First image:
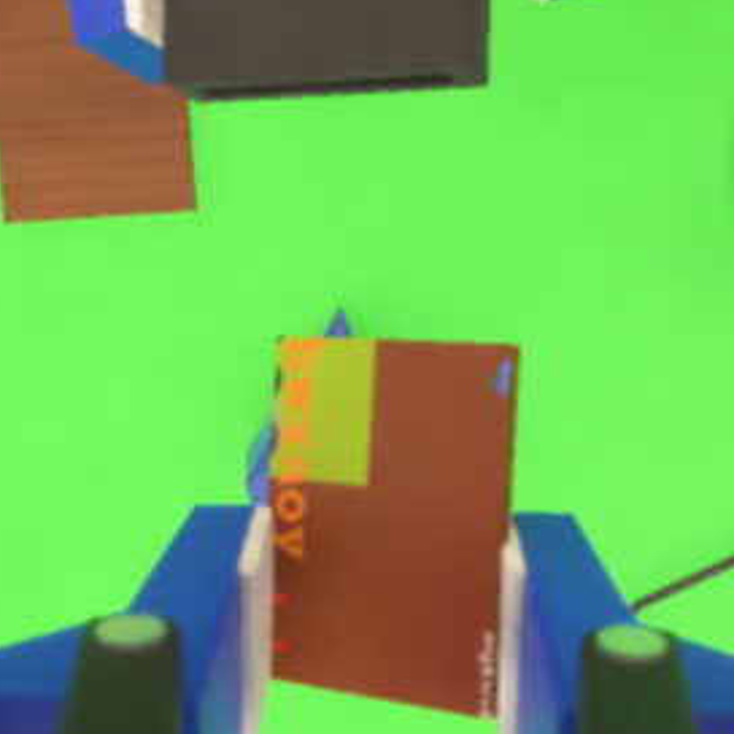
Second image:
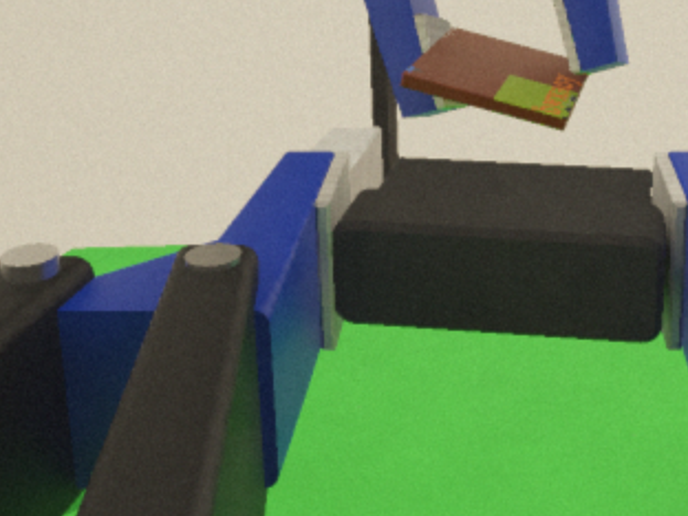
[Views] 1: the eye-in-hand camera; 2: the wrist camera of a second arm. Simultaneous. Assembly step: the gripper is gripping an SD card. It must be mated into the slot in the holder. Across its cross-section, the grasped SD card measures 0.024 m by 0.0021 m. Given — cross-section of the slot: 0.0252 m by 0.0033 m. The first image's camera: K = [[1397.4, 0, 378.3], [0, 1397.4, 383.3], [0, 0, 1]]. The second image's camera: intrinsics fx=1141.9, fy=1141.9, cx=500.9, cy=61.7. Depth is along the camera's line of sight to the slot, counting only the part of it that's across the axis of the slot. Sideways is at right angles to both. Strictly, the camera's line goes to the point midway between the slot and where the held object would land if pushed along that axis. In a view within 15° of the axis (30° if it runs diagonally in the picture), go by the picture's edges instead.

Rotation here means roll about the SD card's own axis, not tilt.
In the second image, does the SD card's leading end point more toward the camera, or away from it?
Toward
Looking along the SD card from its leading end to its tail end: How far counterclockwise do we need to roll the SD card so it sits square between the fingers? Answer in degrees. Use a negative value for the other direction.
30
